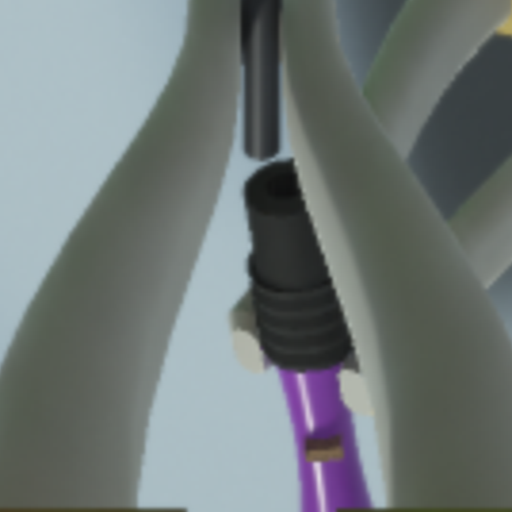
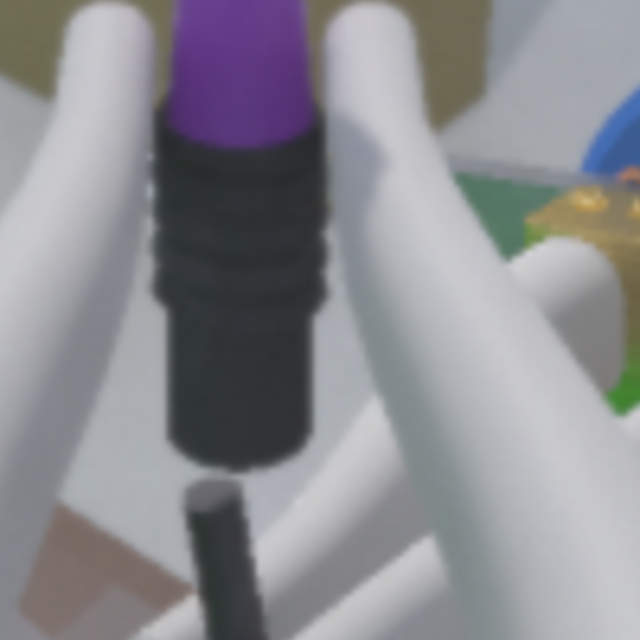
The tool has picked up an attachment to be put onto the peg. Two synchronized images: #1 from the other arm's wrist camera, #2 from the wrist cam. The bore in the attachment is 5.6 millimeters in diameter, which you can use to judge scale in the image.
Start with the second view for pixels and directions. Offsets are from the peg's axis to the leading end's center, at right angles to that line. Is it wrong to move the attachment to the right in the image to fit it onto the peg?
Yes
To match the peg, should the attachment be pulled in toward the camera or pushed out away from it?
Pushed out
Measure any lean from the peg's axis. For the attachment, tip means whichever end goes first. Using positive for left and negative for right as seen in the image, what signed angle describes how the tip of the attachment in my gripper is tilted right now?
8.4°
